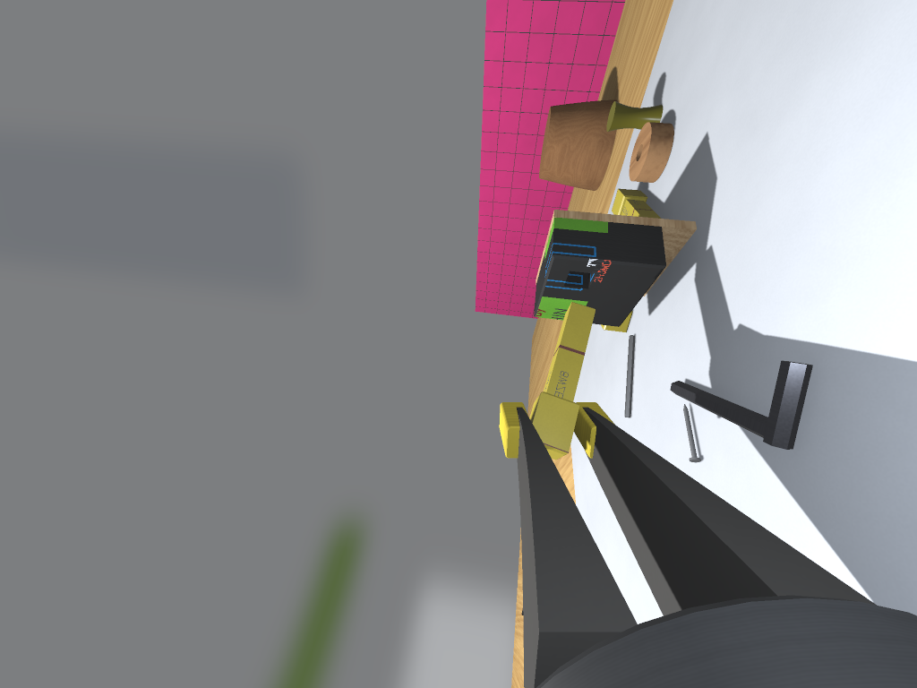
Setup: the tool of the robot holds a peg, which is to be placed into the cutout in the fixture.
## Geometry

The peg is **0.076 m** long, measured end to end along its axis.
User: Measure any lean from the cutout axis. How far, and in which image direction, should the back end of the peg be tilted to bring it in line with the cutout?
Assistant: 11° to the right
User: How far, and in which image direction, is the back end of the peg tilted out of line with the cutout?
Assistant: 11° to the left
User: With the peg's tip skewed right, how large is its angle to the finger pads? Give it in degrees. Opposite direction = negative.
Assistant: 21
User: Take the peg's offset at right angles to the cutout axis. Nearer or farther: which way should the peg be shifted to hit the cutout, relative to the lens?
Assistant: Farther
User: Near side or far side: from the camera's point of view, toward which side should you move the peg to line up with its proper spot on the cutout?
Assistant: Far side
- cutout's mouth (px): [579, 280]
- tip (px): [580, 310]
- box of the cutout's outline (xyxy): [563, 271, 596, 288]
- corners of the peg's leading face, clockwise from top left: [573, 302], [594, 308], [587, 318], [567, 312]
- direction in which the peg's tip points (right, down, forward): [0.35, -0.84, 0.40]
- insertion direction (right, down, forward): [0.16, -0.89, 0.43]
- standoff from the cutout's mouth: 22 mm
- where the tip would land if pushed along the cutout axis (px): [580, 276]
